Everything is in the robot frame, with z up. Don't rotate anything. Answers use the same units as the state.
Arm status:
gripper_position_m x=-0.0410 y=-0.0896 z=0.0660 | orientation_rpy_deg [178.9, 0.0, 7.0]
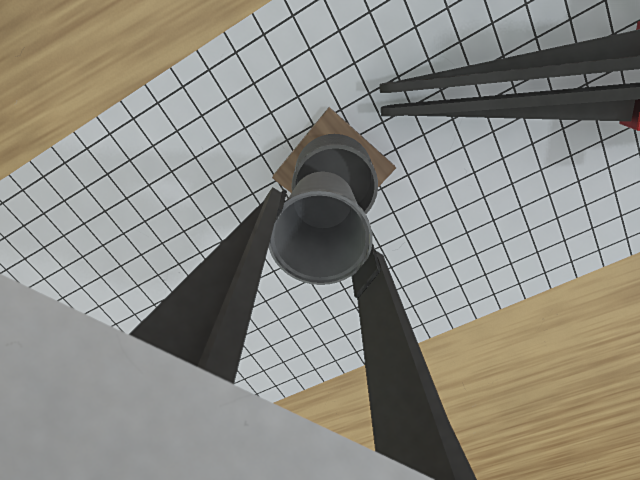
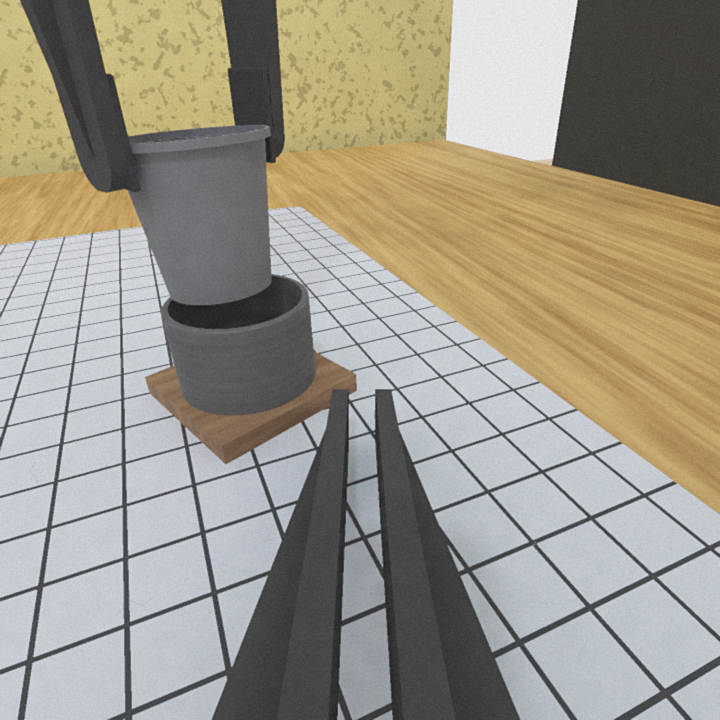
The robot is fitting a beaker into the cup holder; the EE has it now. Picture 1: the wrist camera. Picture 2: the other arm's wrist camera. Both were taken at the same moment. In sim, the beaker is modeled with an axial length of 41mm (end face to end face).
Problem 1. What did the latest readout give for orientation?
[178.9, 0.0, 7.0]

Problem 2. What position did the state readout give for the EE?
x=-0.0410 y=-0.0896 z=0.0660

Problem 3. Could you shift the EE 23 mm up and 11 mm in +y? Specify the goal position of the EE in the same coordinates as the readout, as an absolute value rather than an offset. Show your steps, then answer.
Now at x=-0.0410 y=-0.0896 z=0.0660
Move by x=0.0000 y=0.0110 z=0.0230
x: -0.0410 + 0.0000 = -0.0410
y: -0.0896 + 0.0110 = -0.0786
z: 0.0660 + 0.0230 = 0.0890
=> x=-0.0410 y=-0.0786 z=0.0890
